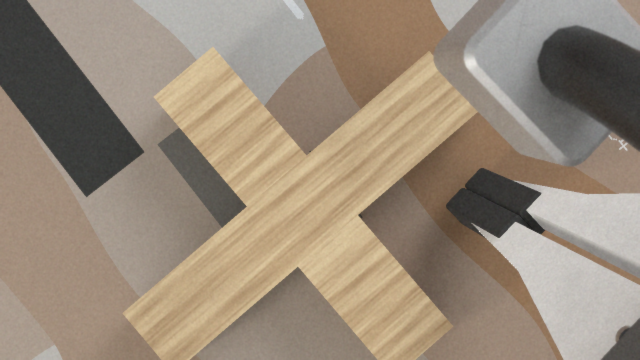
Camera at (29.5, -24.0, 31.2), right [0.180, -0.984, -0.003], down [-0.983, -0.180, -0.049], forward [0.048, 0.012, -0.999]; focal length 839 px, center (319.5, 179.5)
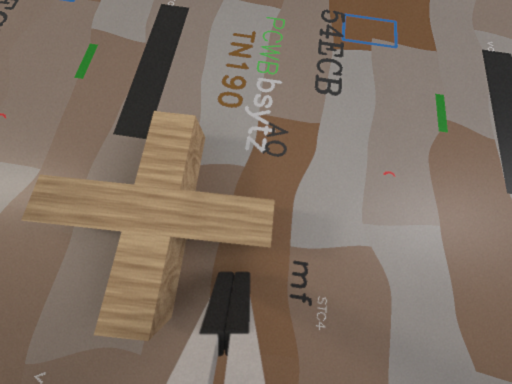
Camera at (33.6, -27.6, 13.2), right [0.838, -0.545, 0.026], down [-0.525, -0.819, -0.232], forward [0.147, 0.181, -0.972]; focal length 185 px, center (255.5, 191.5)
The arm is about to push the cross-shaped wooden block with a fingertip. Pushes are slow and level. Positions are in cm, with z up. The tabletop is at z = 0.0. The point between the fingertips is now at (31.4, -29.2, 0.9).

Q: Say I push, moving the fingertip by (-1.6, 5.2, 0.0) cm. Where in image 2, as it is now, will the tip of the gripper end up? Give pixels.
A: (171, 222)

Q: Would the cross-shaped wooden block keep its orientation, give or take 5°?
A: Yes.

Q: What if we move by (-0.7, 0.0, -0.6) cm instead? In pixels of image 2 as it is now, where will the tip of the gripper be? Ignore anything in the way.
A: (226, 283)

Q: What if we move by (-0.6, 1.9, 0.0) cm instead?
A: (209, 258)

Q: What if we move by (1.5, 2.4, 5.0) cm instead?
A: (223, 231)
